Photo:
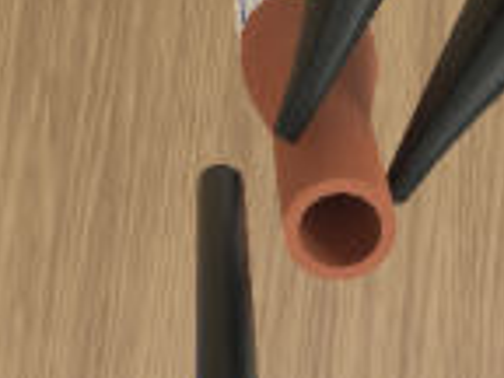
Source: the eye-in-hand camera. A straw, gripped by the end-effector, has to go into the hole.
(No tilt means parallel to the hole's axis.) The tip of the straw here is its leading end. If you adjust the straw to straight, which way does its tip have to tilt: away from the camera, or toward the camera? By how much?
Toward the camera, 5 degrees
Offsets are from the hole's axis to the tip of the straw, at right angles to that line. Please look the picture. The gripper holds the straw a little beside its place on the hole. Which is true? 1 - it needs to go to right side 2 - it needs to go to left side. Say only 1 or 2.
1
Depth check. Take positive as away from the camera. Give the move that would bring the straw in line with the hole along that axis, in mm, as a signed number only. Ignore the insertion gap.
+10.5
